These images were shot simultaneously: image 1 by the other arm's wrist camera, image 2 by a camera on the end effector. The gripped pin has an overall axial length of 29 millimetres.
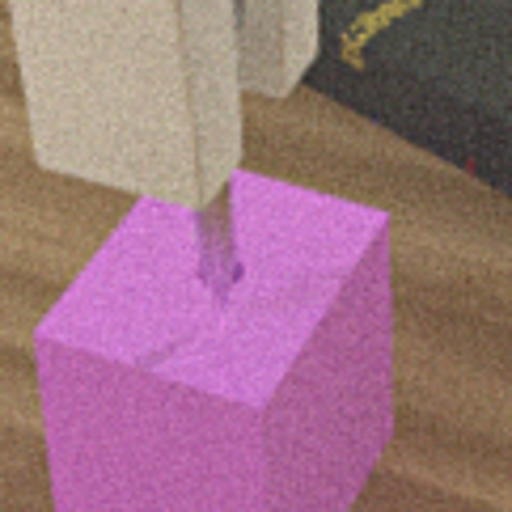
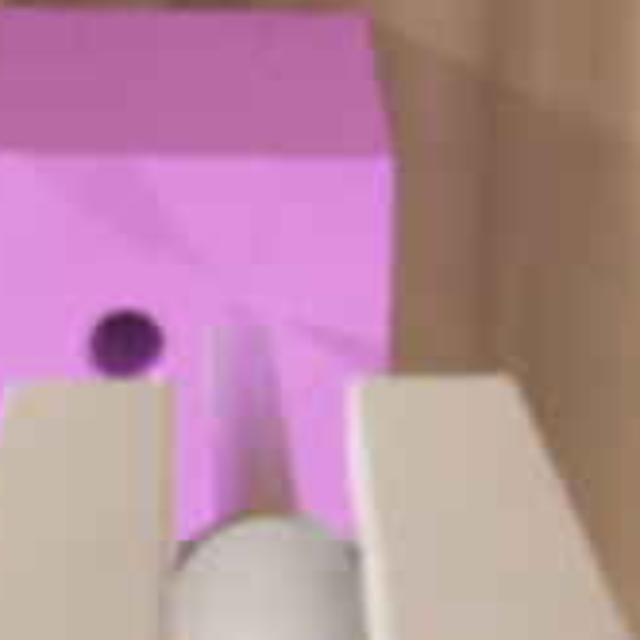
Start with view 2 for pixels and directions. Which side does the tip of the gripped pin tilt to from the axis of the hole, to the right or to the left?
left

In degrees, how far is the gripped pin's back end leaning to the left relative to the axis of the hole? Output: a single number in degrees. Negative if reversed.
-2

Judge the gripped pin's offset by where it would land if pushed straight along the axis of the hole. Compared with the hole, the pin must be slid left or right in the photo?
Left

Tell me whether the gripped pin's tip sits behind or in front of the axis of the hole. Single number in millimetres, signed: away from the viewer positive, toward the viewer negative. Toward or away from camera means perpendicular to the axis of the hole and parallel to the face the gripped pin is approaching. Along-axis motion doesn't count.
-3

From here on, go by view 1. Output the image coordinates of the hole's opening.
(220, 268)

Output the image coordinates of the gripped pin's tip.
(221, 305)

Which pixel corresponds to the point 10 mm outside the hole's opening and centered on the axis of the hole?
(213, 171)

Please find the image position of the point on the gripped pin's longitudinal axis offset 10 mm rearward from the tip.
(212, 209)

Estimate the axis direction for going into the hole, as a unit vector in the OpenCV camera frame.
[0.05, 0.87, 0.49]

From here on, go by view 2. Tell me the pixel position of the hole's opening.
(126, 348)

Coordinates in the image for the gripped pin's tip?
(234, 305)

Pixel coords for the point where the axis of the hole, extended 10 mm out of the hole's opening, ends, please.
(120, 437)

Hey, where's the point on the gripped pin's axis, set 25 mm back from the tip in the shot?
(263, 556)

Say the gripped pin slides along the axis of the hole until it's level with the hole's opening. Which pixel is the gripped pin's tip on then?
(233, 295)

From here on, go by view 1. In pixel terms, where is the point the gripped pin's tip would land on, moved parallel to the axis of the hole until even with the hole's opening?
(222, 318)

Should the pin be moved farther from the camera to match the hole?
Yes

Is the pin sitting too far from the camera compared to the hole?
No
